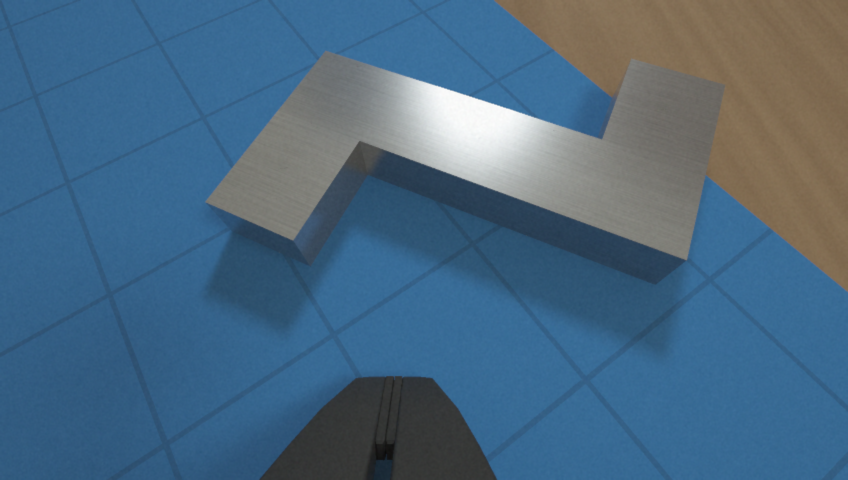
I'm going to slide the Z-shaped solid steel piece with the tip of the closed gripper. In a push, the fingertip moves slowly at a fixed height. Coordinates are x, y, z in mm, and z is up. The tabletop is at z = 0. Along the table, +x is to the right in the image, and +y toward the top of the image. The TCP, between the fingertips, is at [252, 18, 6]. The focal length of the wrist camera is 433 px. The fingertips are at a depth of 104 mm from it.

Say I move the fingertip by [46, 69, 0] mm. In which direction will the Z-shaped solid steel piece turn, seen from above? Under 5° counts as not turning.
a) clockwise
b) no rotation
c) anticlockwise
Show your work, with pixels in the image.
The push goes from [394, 383] to [550, 149].
In the image, it goes mostly up.
The center of mass is at [477, 158]. Projected to the push's height, it's at [476, 162].
The push's line passes right of the center of mass.
Pushing up, right of the center of mass, turns it counterclockwise.
Answer: c
